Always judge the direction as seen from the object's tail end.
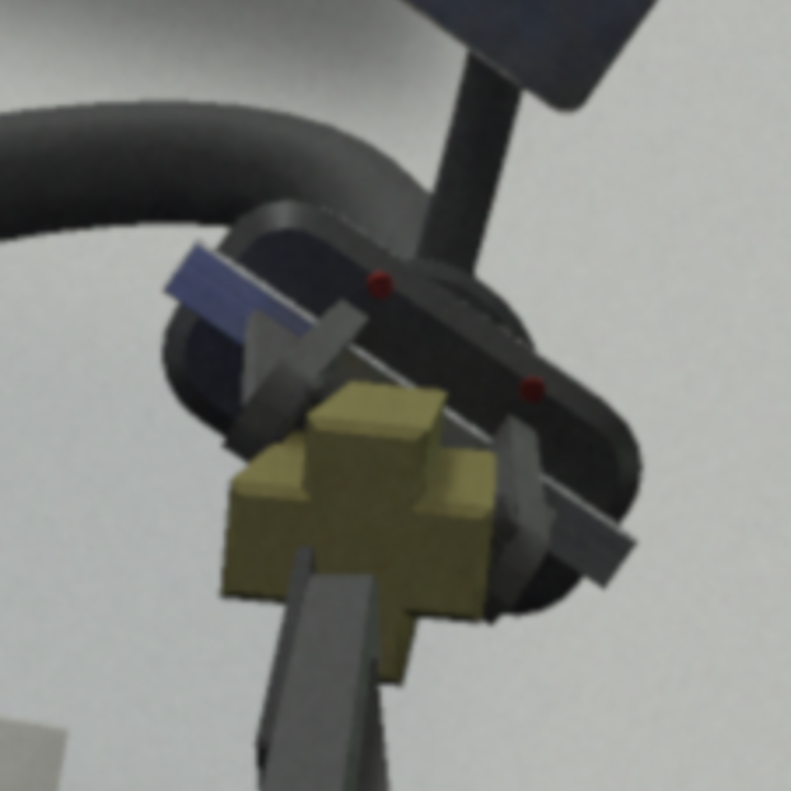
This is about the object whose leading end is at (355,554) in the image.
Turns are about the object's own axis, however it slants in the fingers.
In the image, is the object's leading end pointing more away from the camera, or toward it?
Toward
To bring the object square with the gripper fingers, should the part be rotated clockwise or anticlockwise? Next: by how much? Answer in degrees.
29° anticlockwise
